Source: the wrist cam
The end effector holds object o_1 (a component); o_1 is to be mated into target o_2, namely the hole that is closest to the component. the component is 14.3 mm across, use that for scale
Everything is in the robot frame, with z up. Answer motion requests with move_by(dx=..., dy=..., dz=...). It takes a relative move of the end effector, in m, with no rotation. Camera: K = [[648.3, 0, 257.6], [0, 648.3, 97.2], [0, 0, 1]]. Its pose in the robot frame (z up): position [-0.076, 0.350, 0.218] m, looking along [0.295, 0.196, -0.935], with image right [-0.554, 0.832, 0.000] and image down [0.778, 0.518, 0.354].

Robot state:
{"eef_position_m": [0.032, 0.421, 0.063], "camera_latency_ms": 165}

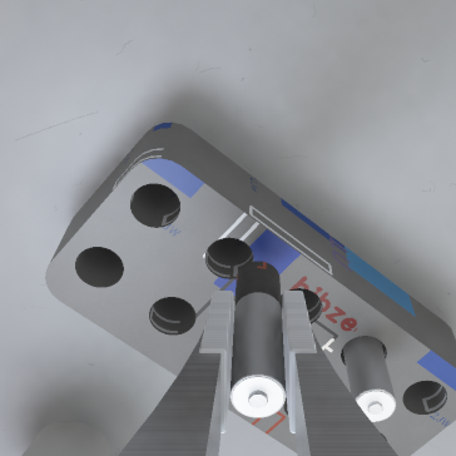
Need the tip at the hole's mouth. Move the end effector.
move_by(dx=0.005, dy=-0.008, dz=-0.011)
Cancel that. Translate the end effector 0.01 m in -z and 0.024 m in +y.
move_by(dx=0.000, dy=0.024, dz=-0.010)
